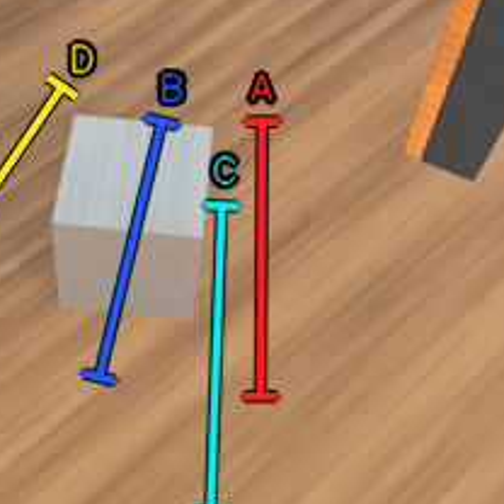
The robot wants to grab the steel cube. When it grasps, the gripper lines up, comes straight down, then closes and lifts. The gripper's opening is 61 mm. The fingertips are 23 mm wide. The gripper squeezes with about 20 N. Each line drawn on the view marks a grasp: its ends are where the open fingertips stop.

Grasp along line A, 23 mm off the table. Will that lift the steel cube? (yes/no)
no
